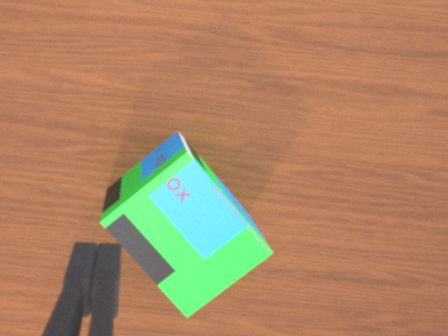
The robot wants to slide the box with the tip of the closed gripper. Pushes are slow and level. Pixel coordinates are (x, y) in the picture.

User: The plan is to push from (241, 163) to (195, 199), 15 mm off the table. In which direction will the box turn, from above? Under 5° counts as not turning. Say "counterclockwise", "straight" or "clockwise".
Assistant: straight
